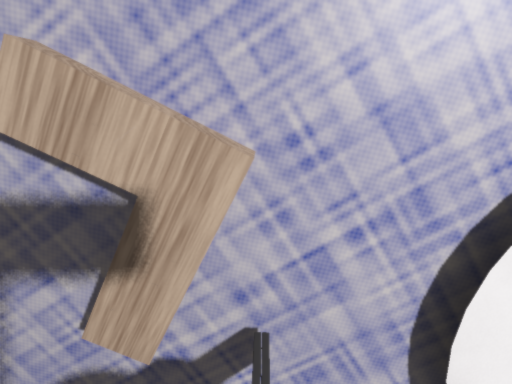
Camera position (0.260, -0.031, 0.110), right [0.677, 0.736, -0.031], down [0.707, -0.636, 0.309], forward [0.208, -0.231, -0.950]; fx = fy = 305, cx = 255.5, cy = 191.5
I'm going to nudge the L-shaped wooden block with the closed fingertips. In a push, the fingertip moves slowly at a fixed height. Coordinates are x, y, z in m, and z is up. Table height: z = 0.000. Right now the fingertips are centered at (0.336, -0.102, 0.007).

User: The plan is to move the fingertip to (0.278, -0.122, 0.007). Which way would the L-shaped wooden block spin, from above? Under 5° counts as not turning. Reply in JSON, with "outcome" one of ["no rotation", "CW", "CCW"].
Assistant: {"outcome": "CW"}

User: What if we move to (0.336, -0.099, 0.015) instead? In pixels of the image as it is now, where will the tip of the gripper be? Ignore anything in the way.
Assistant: (268, 360)
